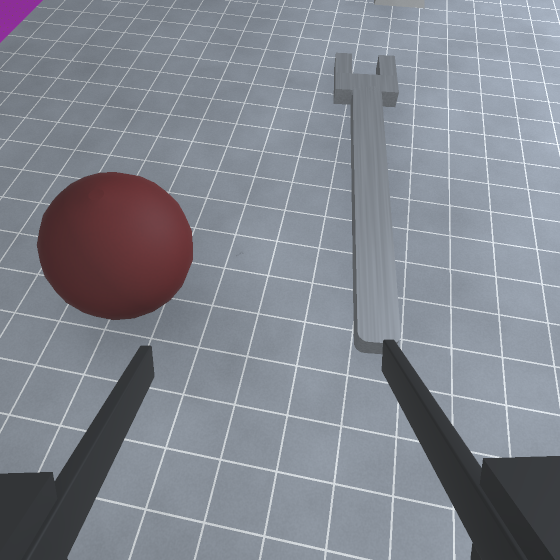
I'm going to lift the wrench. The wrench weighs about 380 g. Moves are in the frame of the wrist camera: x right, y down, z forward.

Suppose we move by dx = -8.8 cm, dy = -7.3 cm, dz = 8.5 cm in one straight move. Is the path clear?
No

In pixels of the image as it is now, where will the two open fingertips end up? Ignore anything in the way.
[21, 181] and [166, 179]

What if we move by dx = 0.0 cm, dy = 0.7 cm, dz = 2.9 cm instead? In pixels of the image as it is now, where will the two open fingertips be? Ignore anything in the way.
[175, 364] and [364, 359]

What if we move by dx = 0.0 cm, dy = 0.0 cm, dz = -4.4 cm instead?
[97, 396] and [425, 387]

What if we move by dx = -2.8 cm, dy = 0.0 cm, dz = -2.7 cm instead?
[12, 379] and [296, 372]
